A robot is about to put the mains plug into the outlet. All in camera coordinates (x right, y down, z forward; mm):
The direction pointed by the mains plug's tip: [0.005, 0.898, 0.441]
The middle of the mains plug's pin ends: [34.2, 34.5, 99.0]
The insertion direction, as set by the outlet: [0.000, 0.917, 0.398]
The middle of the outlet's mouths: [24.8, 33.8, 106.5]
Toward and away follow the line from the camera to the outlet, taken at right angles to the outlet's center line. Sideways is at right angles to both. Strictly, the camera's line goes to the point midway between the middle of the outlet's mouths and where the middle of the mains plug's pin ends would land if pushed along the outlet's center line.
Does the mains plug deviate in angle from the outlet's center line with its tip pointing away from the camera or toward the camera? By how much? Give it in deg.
Away, 2.6°

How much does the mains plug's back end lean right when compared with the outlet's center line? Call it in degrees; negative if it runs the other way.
0.6

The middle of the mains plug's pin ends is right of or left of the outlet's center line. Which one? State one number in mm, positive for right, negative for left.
11

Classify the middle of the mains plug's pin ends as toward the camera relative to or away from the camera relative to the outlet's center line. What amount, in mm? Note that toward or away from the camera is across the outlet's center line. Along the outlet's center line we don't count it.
Toward, 3 mm
